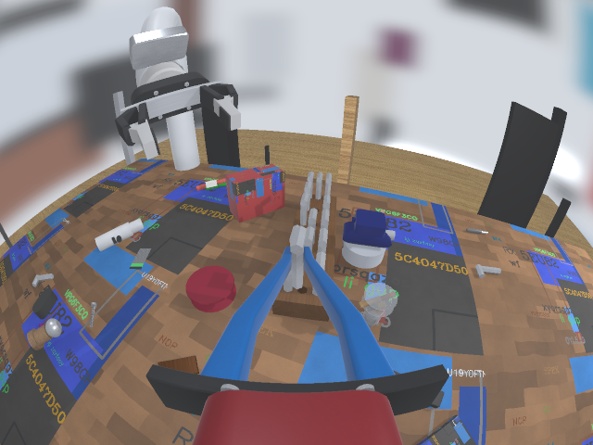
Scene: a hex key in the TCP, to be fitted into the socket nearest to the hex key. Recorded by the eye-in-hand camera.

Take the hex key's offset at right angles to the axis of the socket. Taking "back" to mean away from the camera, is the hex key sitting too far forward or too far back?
too far forward

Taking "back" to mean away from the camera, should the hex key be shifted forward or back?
back

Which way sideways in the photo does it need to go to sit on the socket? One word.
right

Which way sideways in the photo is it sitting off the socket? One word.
left
